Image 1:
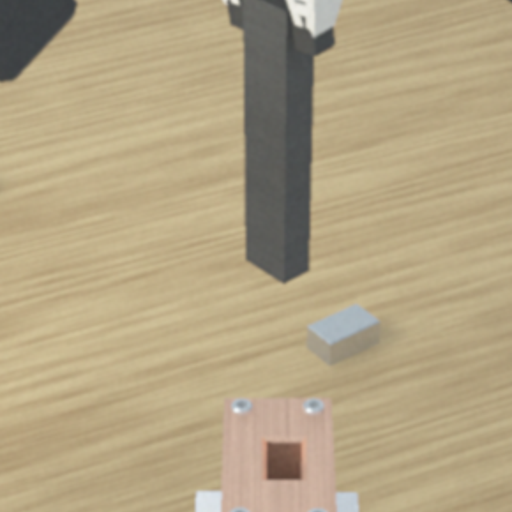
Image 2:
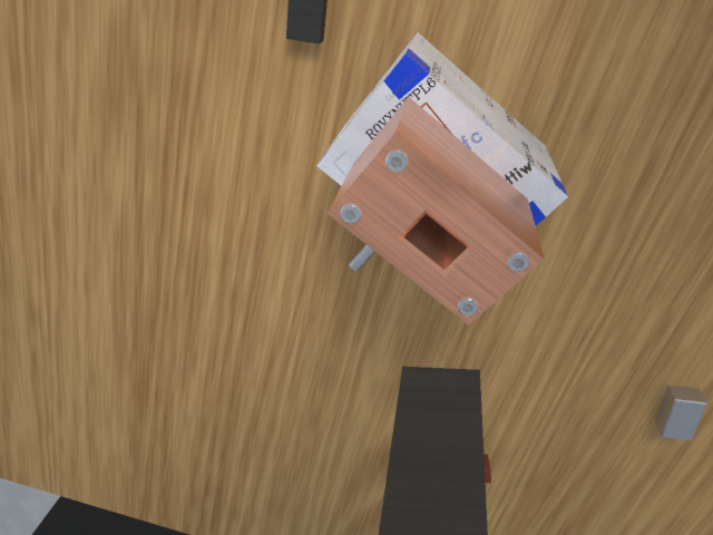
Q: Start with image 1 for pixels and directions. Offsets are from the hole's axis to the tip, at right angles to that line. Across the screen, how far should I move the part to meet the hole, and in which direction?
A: 2.5 mm to the right
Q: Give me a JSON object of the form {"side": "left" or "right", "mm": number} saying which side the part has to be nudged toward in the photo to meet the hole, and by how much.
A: {"side": "right", "mm": 2.5}
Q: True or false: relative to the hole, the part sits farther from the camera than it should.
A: True
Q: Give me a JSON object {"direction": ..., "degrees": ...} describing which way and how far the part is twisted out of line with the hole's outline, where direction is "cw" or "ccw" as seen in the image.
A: {"direction": "ccw", "degrees": 42}
